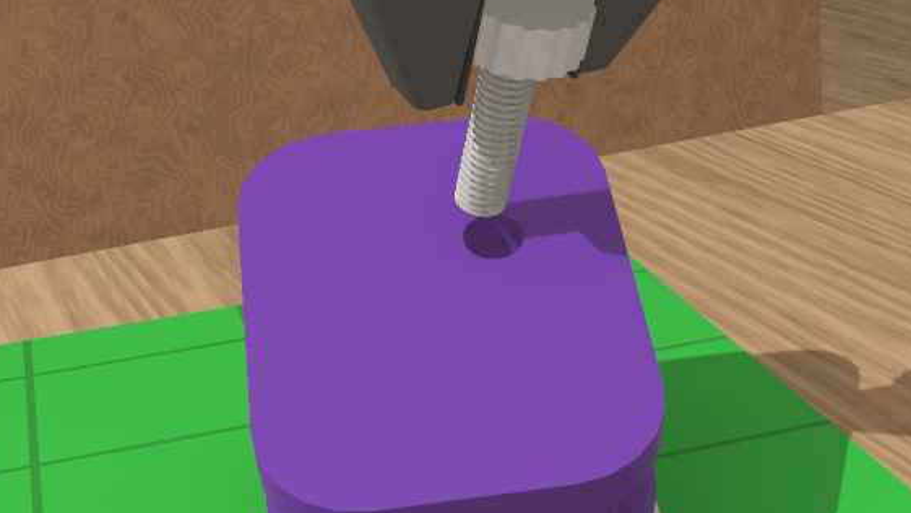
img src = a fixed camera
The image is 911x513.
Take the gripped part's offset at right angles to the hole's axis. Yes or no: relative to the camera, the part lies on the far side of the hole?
Yes
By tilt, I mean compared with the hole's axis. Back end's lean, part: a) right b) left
a
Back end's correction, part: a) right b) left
b
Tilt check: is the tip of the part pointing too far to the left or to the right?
left
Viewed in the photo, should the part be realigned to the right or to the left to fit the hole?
Right
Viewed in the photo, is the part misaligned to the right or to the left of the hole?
Left
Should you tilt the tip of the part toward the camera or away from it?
away
